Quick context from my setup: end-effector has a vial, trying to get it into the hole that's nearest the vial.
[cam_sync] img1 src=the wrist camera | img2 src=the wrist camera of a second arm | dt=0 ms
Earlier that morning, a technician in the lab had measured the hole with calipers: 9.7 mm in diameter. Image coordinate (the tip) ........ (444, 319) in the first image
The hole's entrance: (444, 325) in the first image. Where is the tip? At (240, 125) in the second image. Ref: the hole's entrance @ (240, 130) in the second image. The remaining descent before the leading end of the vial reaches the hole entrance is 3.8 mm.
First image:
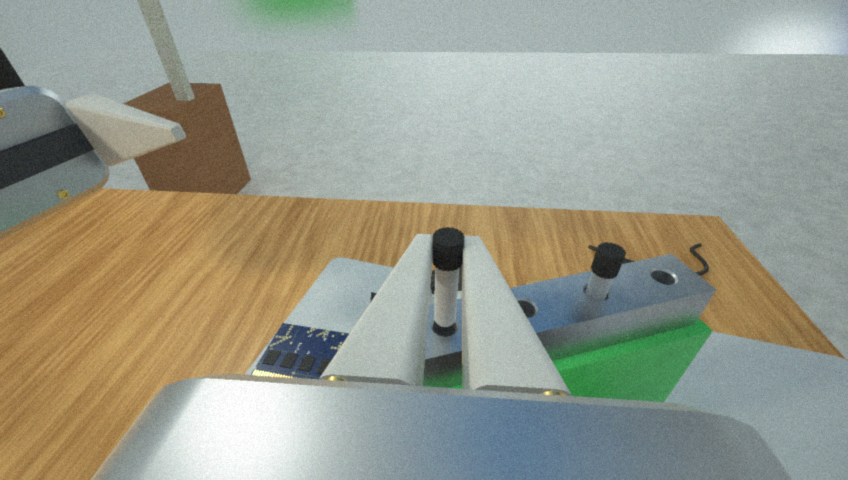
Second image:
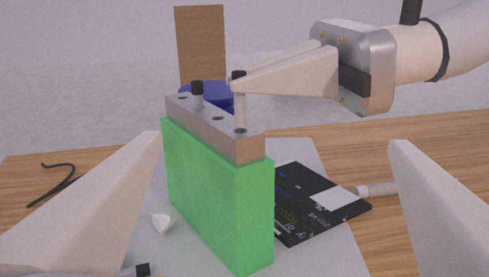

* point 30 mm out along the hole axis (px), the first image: (446, 269)
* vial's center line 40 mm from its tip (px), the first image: (448, 238)
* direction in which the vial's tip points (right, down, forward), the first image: [0.01, 0.79, 0.61]
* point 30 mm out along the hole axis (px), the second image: (239, 92)
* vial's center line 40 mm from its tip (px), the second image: (238, 73)
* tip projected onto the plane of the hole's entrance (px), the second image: (240, 130)
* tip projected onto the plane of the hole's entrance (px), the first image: (444, 325)
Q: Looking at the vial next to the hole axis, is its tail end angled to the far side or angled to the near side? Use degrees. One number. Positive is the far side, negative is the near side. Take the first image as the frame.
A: 0
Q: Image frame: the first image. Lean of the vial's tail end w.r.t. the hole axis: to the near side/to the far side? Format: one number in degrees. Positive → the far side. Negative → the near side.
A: 0
